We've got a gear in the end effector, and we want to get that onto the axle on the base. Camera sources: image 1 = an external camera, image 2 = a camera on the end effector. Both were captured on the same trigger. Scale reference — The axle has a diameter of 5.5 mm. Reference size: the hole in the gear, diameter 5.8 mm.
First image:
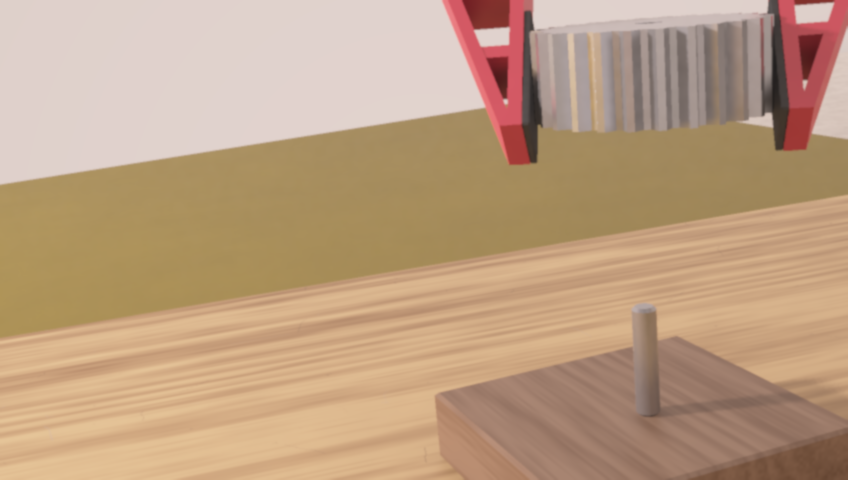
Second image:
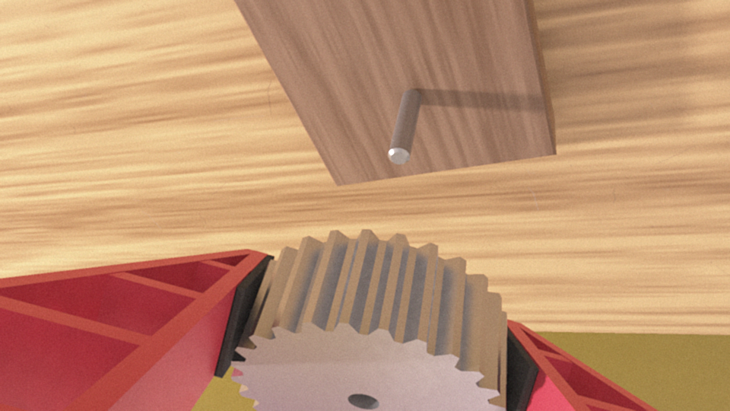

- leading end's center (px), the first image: (652, 114)
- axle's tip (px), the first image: (643, 306)
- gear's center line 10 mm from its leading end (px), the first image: (650, 67)
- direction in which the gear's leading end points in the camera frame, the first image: [0.08, 0.97, 0.22]
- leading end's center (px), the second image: (380, 312)
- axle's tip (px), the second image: (398, 158)
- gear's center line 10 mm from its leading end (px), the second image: (372, 356)
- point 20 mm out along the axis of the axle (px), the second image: (385, 217)
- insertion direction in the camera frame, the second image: [0.19, -0.73, 0.66]
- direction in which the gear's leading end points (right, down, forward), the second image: [0.18, -0.71, 0.69]
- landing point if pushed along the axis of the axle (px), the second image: (410, 167)
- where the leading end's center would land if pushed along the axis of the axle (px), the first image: (659, 308)

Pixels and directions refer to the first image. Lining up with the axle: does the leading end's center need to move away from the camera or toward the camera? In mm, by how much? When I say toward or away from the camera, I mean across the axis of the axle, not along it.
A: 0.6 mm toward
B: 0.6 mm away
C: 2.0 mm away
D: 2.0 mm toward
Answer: C

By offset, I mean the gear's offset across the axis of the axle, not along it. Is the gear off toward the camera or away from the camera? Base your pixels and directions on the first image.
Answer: toward the camera

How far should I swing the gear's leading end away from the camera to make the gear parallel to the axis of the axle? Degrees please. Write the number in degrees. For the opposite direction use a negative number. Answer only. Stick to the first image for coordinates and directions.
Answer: 2

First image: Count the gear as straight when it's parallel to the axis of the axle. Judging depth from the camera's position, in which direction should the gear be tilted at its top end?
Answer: Toward the camera's position

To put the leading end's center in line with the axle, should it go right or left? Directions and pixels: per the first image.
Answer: left

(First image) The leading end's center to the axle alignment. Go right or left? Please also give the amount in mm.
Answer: 3.5 mm left
